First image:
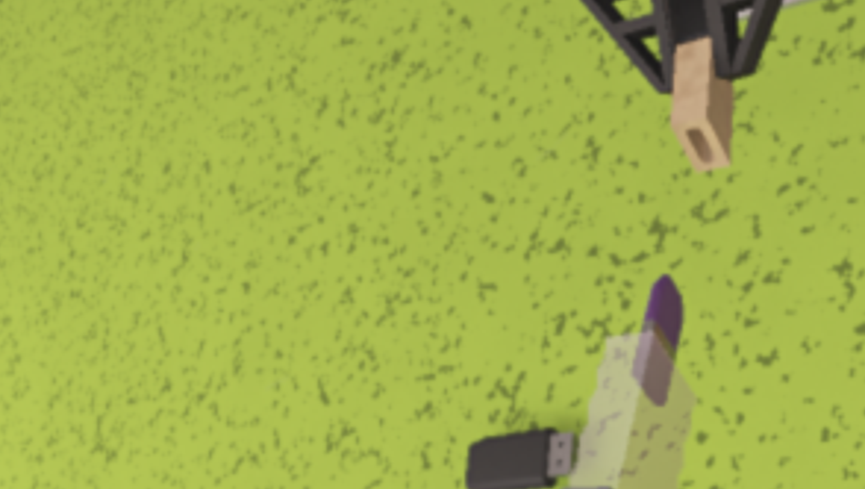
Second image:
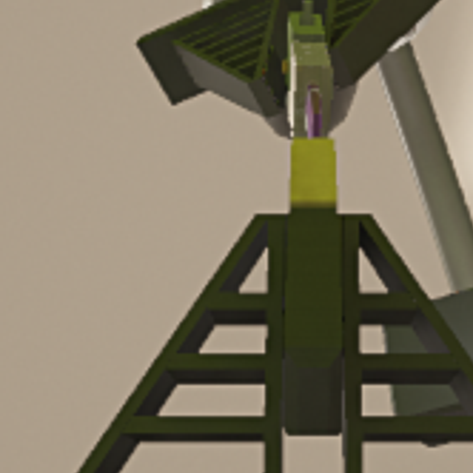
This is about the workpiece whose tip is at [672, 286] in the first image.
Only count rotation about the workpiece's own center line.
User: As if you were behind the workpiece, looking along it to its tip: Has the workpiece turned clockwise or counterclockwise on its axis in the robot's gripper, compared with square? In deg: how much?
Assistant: Counterclockwise, 27°
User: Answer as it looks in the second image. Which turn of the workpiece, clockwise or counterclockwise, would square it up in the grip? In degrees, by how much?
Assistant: Counterclockwise, 27°
